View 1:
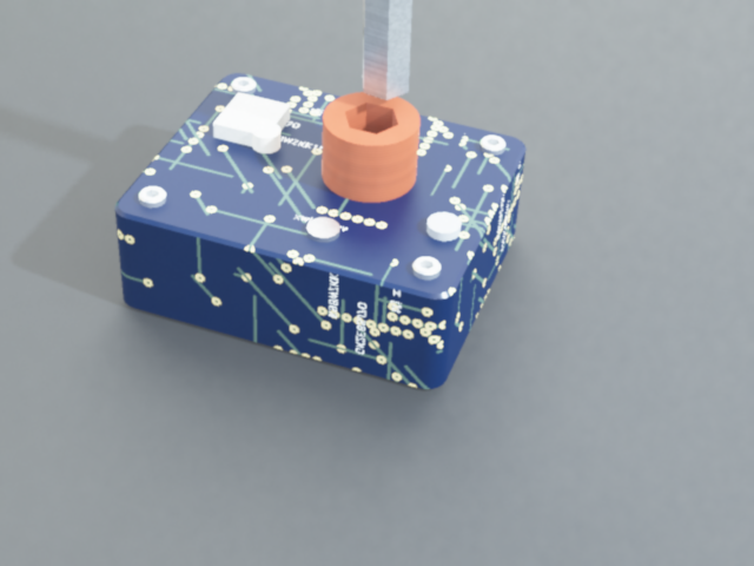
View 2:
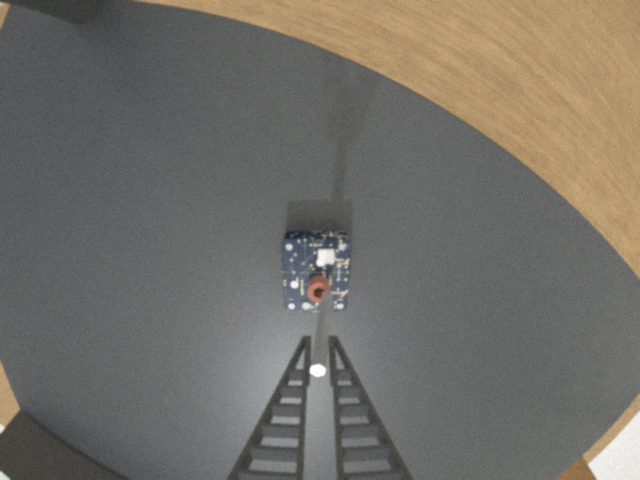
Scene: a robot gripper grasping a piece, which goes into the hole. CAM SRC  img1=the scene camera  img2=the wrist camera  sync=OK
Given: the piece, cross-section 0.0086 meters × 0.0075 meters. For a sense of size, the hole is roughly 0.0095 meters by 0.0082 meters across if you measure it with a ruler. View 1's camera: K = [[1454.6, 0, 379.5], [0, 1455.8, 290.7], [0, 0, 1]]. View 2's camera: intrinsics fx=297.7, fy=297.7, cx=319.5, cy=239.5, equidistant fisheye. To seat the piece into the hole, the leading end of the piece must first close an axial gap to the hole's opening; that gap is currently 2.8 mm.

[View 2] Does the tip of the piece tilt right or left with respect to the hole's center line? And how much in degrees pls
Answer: right, 5°
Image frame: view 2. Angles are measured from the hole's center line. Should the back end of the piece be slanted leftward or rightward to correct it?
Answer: It should be slanted rightward.
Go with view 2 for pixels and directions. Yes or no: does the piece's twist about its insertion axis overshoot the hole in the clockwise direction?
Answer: Yes
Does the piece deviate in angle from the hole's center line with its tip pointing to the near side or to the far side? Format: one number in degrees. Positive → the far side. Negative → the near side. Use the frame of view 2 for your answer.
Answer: 0
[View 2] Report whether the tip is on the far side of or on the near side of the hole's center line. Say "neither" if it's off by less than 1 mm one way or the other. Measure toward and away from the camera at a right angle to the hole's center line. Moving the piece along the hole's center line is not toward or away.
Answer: neither
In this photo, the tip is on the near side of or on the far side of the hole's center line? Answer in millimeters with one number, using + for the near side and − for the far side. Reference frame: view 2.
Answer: 0
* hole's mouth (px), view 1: [371, 118]
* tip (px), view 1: [385, 87]
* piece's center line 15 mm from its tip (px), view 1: [387, 10]
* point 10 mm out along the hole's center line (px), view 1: [374, 66]
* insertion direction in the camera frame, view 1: [-0.04, 0.76, 0.64]
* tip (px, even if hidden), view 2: [327, 295]
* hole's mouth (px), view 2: [319, 292]
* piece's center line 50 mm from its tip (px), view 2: [321, 338]
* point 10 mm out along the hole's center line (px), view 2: [319, 299]
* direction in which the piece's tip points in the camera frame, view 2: [0.08, -0.31, 0.95]
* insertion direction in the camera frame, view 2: [0.00, -0.31, 0.95]
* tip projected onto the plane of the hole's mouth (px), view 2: [327, 293]
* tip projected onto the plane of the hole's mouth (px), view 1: [384, 101]
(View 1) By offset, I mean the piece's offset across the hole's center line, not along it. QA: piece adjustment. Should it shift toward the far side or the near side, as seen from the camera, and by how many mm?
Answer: Near side, 5 mm
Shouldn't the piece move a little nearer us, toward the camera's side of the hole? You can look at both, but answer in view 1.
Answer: Yes
